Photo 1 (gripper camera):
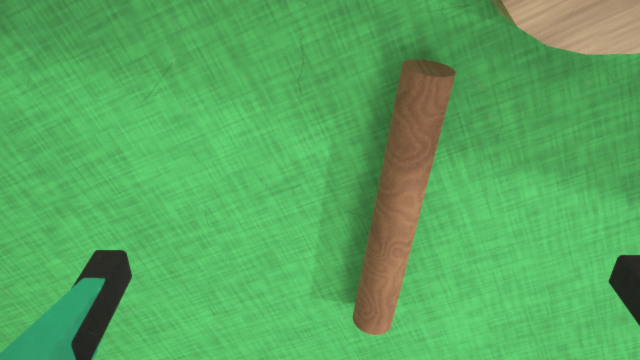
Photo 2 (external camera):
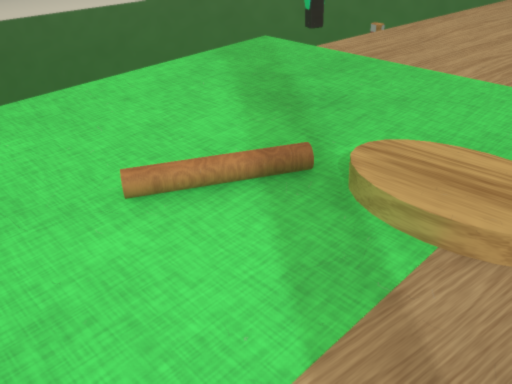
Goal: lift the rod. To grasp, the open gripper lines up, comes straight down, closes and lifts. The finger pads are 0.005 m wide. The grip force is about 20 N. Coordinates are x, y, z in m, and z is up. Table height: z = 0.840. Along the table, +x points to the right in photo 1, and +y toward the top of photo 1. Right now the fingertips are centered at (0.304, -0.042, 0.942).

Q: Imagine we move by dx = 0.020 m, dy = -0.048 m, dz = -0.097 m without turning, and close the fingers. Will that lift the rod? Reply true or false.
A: true

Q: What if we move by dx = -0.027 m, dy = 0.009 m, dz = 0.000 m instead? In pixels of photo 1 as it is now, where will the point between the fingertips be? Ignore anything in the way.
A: (241, 232)

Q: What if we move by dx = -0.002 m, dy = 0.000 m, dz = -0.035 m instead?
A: (353, 182)

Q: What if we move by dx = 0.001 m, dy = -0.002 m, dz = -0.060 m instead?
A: (358, 149)

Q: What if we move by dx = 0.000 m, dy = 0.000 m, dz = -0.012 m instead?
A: (366, 231)

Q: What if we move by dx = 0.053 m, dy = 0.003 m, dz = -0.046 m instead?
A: (540, 155)

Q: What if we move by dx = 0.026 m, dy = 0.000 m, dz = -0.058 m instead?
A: (438, 146)

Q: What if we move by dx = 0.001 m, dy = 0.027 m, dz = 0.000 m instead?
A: (382, 156)
